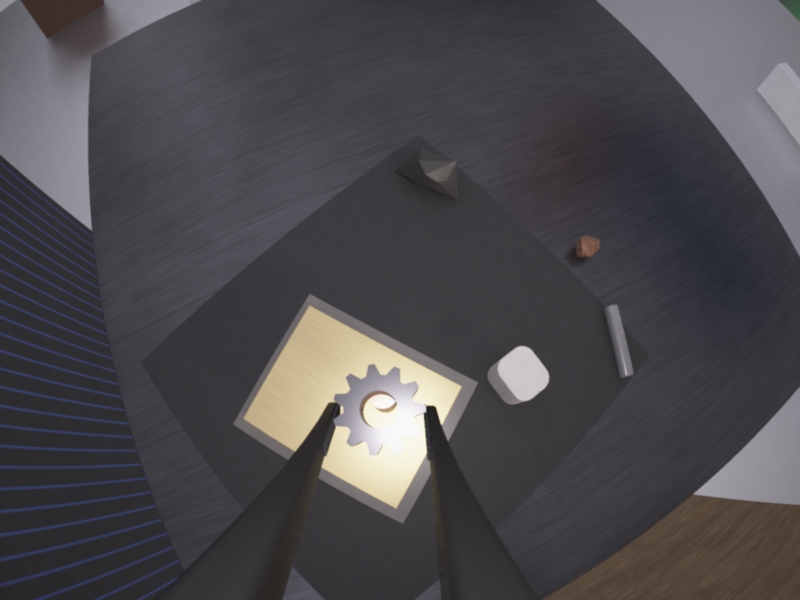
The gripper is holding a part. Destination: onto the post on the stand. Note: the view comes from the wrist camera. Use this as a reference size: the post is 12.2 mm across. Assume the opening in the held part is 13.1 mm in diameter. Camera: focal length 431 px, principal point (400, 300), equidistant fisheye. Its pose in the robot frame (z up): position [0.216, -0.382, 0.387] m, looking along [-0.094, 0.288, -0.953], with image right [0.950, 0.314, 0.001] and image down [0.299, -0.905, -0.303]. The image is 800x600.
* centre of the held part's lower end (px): (381, 411)
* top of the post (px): (382, 393)
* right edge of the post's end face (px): (397, 393)
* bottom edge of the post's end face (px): (382, 408)
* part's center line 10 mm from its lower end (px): (379, 410)
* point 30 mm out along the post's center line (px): (378, 385)
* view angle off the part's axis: 4 degrees
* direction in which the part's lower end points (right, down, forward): [0.01, 0.30, 0.95]
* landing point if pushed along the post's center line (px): (382, 413)
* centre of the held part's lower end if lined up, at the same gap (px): (381, 390)

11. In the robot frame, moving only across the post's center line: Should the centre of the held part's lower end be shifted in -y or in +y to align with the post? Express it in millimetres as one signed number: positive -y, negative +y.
-8

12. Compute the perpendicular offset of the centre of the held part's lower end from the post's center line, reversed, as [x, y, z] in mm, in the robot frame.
[-2.6, 7.6, 0.0]

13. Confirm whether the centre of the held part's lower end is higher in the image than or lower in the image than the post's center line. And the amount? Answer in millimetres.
lower, 8 mm

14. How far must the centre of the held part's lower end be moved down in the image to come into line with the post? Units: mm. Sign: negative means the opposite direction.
-8

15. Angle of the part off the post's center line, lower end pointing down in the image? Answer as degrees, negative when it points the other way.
0

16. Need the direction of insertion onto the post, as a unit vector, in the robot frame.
[0.00, 0.00, -1.00]
